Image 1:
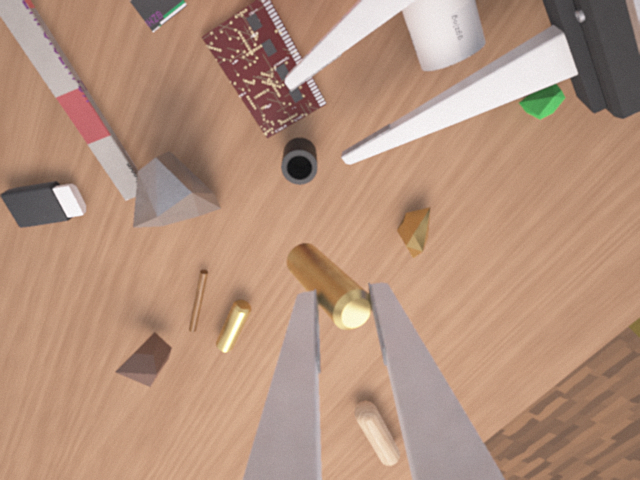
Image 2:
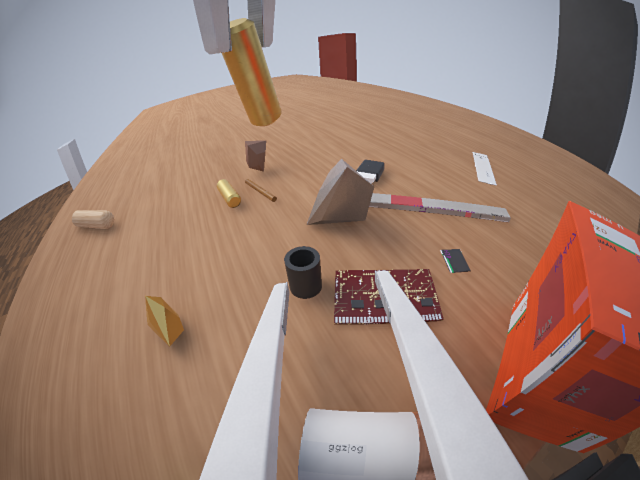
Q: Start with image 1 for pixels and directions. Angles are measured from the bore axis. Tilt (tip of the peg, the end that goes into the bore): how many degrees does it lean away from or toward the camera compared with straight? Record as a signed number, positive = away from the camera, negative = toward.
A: 9.9°

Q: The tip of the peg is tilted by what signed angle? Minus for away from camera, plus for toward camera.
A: -9.9°

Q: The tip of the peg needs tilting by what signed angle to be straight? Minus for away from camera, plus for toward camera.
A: +9.9°

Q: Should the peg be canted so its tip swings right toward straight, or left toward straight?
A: Right

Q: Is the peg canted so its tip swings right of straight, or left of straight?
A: Left

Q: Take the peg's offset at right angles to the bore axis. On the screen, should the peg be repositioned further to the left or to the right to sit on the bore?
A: It should be repositioned further to the left.

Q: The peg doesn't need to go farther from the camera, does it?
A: No, it doesn't.
